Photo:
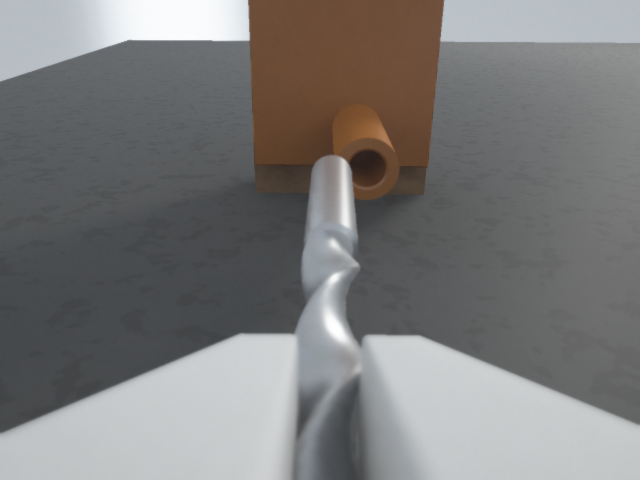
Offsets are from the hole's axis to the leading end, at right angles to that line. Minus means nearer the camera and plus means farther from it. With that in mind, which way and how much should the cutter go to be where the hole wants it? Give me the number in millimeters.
+3.8 mm
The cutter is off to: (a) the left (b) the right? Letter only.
a
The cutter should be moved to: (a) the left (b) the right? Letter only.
b
